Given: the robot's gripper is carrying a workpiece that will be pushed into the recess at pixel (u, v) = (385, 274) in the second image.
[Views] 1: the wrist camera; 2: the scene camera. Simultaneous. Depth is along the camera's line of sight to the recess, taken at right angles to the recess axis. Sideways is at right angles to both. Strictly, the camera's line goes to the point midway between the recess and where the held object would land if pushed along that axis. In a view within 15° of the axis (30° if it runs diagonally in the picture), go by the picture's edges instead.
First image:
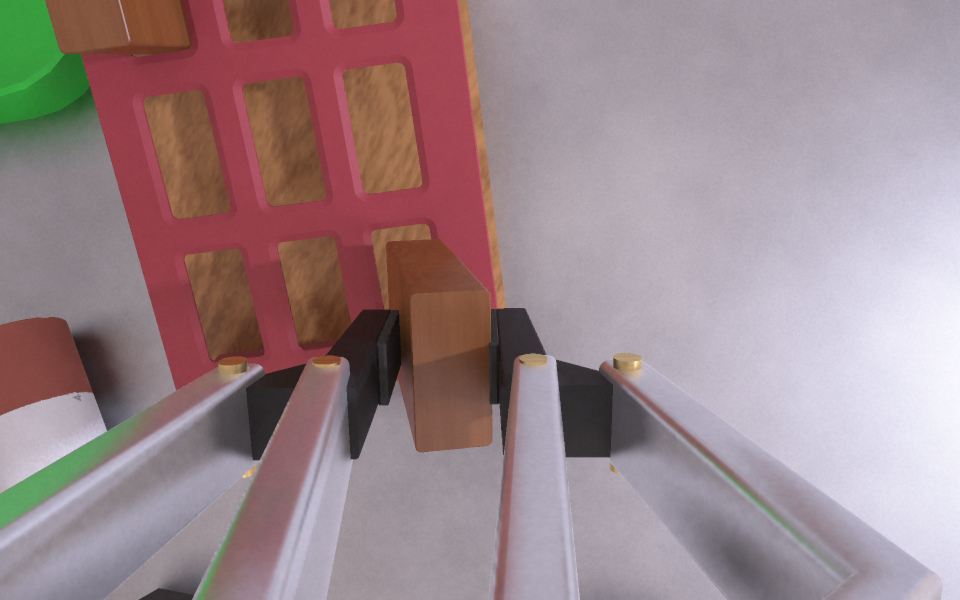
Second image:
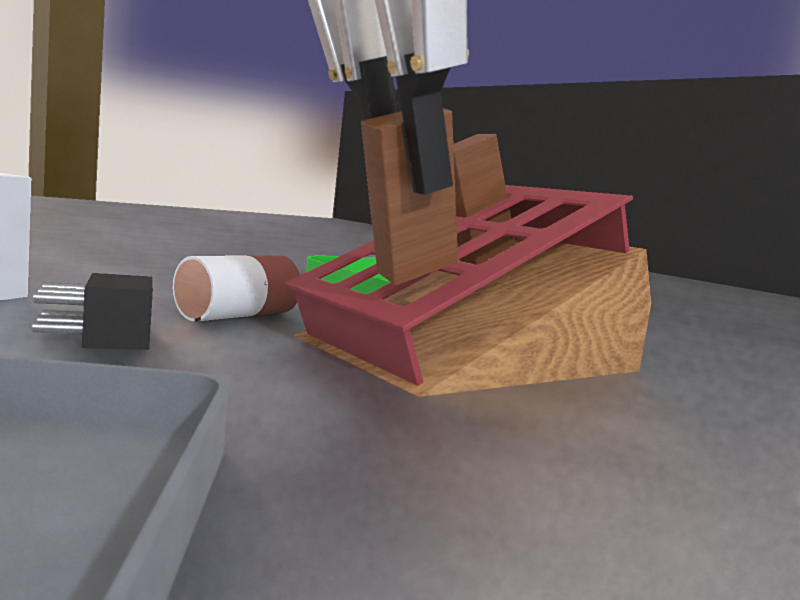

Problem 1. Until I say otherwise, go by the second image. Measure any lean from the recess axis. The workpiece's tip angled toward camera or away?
away
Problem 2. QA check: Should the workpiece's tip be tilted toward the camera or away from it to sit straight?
The tip should be tilted 7° toward the camera.
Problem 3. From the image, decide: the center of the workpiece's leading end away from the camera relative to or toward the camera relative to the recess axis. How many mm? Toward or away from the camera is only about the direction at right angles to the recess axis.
24.9 mm toward
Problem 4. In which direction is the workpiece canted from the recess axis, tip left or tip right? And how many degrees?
8° left
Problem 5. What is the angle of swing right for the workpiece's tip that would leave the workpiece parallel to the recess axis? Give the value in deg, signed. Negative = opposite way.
8
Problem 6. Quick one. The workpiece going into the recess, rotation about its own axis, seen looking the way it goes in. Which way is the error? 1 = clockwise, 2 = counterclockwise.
1
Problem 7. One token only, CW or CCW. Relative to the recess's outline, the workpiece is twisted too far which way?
CW
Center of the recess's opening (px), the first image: (315,296)
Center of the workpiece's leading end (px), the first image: (416,297)
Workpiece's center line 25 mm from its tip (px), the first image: (428,321)
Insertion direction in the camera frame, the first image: [-0.02, -0.31, 0.95]
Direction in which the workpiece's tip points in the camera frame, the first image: [-0.19, -0.23, 0.95]
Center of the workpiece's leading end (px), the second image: (417,267)
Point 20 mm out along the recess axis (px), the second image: (373,233)
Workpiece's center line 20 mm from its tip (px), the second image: (414,222)
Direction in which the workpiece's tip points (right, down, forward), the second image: [0.08, 0.86, 0.50]
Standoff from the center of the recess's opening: 9.1 mm
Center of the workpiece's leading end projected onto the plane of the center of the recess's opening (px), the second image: (422,287)
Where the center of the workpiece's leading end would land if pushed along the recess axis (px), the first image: (418,287)
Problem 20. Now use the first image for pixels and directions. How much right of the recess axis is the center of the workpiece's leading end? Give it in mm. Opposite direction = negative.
25.2
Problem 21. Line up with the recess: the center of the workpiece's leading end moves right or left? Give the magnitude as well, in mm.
25.2 mm left
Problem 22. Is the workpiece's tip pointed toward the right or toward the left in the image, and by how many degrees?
Toward the left, 7°
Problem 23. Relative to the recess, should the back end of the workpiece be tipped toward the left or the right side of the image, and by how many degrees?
Toward the left side, 7 degrees
